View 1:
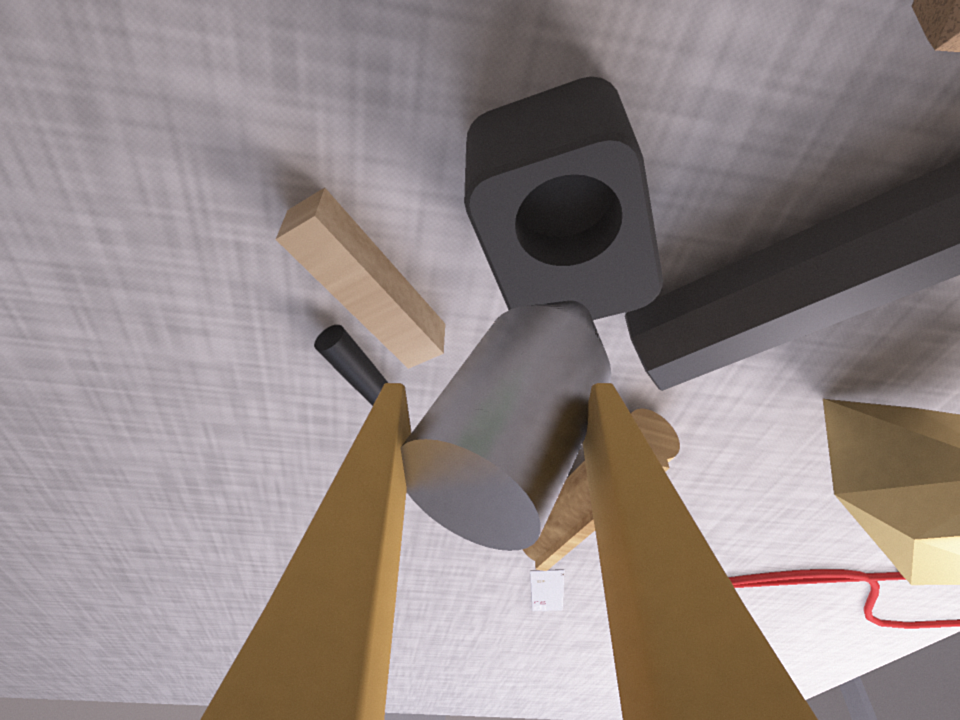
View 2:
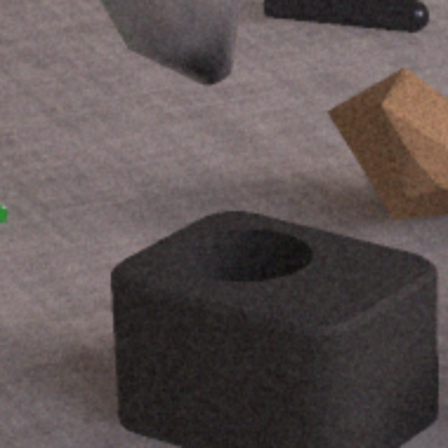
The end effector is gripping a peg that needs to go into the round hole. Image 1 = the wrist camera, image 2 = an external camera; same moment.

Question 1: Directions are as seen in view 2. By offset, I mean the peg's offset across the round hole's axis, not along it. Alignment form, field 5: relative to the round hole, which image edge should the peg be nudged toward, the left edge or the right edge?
Right edge
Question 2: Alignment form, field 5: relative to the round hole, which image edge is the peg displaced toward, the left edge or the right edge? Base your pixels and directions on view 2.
Left edge
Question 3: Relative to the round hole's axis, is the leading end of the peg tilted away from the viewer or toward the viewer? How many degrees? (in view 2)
13° away
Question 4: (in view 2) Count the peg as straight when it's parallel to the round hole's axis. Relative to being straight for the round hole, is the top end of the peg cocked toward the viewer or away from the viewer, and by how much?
Toward the viewer, 13°
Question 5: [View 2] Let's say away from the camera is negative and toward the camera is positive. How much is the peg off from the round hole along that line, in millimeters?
-0.9 mm
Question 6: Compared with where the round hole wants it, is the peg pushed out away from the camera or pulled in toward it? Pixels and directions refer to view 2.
Pushed out
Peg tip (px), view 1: (573, 315)
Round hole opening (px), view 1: (568, 223)
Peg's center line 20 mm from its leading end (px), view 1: (536, 378)
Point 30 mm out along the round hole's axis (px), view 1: (582, 302)
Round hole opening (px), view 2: (244, 255)
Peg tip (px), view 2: (215, 73)
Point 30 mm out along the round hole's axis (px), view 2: (240, 112)
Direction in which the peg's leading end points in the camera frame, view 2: [0.34, 0.67, 0.66]
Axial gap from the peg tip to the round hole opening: 37.8 mm
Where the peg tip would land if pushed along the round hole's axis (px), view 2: (222, 253)
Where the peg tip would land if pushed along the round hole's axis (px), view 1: (557, 212)
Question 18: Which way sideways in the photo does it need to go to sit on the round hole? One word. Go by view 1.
right
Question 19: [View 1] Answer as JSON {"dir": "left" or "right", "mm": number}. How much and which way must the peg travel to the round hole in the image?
{"dir": "right", "mm": 2.3}
